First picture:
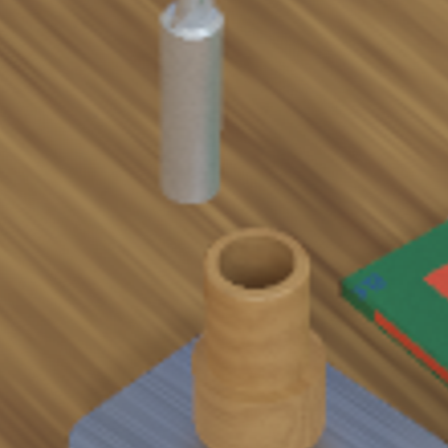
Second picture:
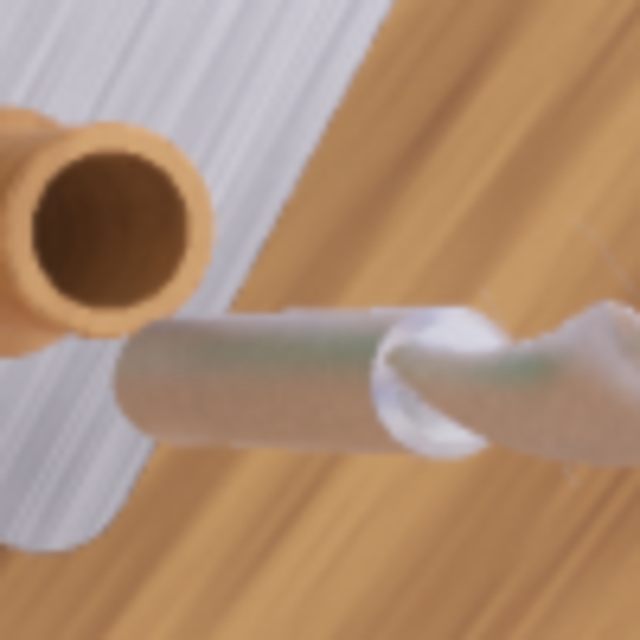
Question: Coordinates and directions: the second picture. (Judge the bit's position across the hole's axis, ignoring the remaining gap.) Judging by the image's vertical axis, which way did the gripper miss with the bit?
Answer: Down

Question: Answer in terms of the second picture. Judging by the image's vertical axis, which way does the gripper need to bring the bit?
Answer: Up

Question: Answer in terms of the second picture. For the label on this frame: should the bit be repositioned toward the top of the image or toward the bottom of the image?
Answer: Top

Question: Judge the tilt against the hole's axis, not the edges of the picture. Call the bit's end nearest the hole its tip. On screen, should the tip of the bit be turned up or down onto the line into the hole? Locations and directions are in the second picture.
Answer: up

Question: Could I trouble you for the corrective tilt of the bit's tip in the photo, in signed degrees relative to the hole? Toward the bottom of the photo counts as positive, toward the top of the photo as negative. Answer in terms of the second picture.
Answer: -2.3°
